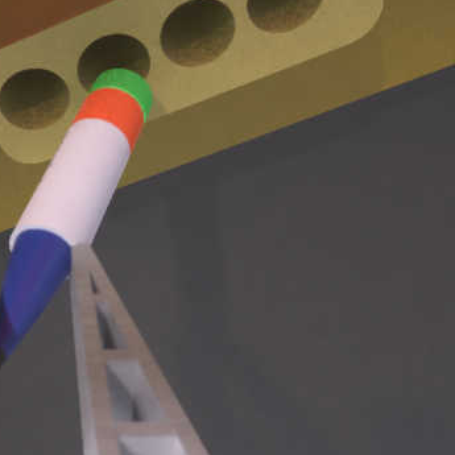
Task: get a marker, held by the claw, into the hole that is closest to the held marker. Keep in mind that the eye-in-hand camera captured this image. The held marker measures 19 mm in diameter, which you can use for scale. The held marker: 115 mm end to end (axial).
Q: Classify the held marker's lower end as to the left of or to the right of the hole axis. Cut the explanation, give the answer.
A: Right
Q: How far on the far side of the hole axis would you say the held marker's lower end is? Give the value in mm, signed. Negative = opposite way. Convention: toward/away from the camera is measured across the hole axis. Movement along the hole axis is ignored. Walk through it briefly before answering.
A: Leading end at [123, 93], hole at [113, 67]
Gap along the axis ≈ 6.7 mm
Pushed straight in, it lands at [120, 82]
Its miss has a component of 15.8 px further from the camera
Scale that way ≈ 2.77 px/mm
Offset = 15.8 / 2.77 = 5.7 mm
Final answer: 5.7
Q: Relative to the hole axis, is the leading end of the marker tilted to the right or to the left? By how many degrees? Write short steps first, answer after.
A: Leading end at [123, 93]
50 mm back along its center line: [71, 198]
If it were straight, that would be at [152, 198]
The difference has a component of 77.8 px to the left
At about 3.83 px/mm, that's 77.8 / 3.83 = 20.3 mm
Its rear end leans asin(20.3 / 50) = 24° that way, so its leading end points to the right
Final answer: Right, 24°
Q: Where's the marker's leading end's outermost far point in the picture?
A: [128, 117]
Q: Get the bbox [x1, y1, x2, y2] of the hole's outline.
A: [77, 33, 150, 99]
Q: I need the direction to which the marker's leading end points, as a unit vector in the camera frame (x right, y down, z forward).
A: [0.35, -0.68, 0.64]
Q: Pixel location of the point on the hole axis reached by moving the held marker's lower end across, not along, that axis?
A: [116, 79]
